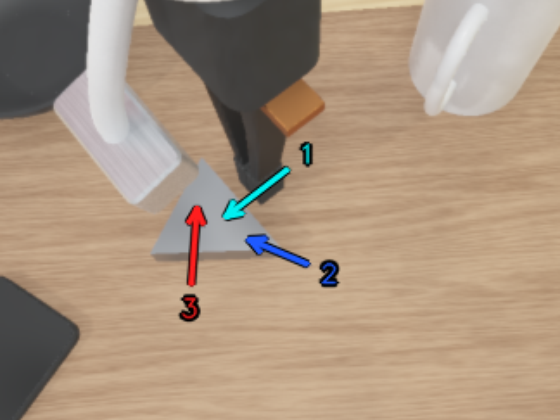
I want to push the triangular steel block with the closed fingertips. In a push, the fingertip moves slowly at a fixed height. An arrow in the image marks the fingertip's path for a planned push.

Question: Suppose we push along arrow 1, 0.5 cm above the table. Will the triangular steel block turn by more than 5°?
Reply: No
